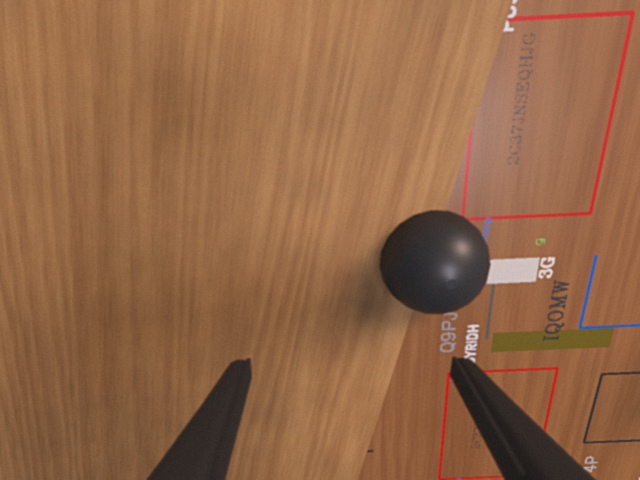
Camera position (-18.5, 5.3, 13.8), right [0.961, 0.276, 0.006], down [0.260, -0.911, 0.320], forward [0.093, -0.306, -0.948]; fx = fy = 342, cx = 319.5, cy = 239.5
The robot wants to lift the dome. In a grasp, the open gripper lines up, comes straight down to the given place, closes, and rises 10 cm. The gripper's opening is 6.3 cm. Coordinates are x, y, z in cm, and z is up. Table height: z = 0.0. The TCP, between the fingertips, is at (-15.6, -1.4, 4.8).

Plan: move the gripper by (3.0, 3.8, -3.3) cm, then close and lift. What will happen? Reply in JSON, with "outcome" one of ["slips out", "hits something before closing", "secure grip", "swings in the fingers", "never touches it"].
{"outcome": "slips out"}

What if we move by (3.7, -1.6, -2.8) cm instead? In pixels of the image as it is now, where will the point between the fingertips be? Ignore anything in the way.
(418, 373)

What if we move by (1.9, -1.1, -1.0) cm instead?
(388, 384)
